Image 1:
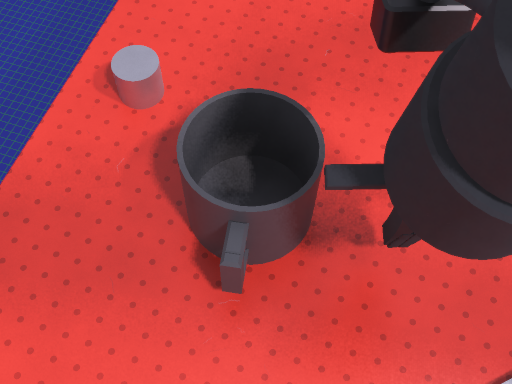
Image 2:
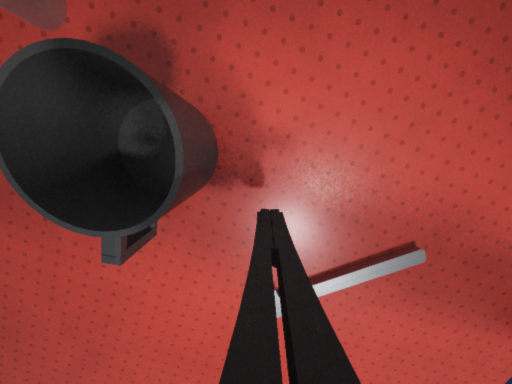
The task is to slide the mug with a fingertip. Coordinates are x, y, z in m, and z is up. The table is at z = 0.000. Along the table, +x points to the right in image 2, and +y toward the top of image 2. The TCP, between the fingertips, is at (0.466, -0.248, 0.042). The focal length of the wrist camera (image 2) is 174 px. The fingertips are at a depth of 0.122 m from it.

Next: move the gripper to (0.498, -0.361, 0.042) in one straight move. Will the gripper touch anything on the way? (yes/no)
no
